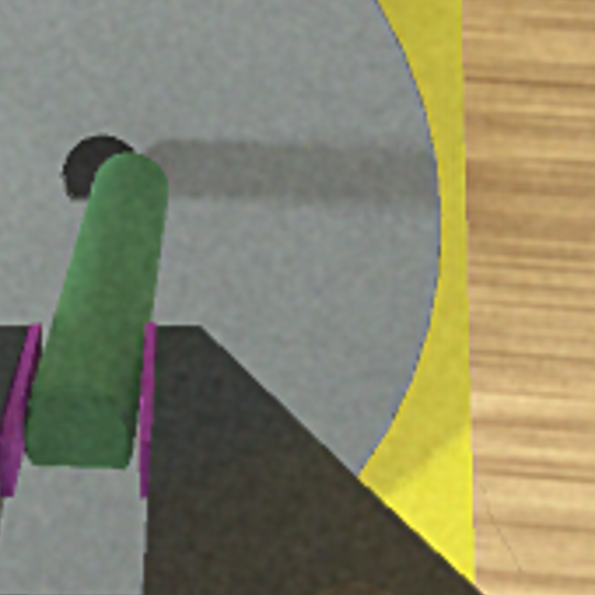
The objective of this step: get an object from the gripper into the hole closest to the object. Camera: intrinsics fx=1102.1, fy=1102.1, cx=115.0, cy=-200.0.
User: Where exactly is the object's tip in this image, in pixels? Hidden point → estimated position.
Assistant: (131, 187)

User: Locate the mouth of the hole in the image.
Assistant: (102, 176)

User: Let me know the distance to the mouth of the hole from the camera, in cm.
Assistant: 16.1 cm

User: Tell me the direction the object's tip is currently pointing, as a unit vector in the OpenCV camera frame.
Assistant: [0.11, -0.09, 0.99]

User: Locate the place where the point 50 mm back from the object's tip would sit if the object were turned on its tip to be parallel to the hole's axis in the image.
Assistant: (108, 398)

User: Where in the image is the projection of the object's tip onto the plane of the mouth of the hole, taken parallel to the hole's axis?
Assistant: (132, 175)

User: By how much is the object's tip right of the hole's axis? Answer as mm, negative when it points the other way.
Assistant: 4.1

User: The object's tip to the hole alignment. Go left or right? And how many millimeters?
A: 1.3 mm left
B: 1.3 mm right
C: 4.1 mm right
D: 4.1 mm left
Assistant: D

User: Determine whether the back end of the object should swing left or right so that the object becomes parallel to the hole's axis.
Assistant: right

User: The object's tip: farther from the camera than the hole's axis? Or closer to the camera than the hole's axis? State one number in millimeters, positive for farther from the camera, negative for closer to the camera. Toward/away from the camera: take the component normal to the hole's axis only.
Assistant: -0.7

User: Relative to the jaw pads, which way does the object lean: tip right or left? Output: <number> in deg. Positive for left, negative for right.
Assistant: -3.1

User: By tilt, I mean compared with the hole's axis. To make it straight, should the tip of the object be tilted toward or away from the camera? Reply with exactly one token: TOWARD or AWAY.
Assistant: AWAY
